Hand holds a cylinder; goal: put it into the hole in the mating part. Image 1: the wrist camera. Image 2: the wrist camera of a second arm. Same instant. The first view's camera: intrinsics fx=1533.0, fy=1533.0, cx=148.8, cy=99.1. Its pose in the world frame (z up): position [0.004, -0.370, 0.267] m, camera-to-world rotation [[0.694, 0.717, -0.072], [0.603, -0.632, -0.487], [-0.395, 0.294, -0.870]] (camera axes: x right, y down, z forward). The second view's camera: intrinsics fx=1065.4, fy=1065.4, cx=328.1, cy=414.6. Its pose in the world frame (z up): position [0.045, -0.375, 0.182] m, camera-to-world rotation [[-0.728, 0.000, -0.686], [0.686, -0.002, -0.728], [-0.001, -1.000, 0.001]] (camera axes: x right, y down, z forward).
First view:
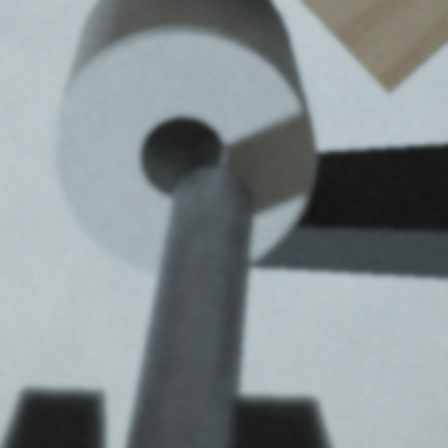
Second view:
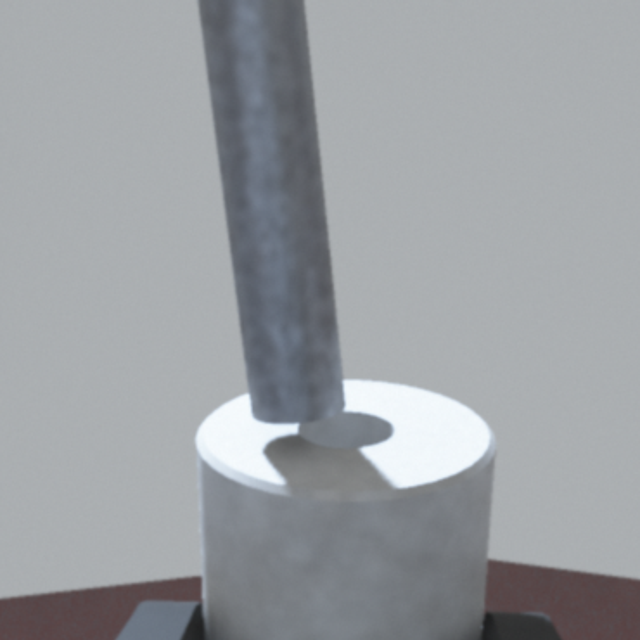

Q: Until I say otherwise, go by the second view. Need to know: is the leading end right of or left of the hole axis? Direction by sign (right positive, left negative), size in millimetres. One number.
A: -2.7
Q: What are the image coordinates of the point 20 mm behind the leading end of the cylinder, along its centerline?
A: (255,33)
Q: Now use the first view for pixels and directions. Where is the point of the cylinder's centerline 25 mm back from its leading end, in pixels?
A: (182,434)
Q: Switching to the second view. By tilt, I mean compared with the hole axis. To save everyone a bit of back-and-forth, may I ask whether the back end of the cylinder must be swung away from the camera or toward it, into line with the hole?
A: Toward
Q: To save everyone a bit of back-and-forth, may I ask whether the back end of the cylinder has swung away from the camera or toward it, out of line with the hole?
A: Away
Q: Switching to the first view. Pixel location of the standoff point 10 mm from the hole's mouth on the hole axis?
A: (182,211)
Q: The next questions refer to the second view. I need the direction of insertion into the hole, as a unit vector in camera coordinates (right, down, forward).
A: [-0.01, 0.93, 0.37]
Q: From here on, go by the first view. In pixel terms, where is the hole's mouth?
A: (183,158)
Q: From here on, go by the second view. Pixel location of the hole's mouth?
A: (346,428)
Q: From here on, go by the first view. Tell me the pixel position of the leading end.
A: (213,205)
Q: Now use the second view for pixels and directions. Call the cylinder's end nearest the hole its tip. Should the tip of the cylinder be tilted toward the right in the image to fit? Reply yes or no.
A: no
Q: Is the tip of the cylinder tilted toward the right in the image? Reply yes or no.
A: yes
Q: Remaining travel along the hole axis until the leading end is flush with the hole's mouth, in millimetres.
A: 1.9 mm
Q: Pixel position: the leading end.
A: (298,409)
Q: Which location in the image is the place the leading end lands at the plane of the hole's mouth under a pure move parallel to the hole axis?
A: (298,440)
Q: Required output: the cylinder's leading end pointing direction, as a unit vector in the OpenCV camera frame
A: [0.10, 0.95, 0.29]
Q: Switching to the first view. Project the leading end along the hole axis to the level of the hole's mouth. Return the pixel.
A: (213,195)
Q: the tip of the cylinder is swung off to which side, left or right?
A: right
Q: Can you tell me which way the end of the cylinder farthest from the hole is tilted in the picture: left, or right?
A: Left
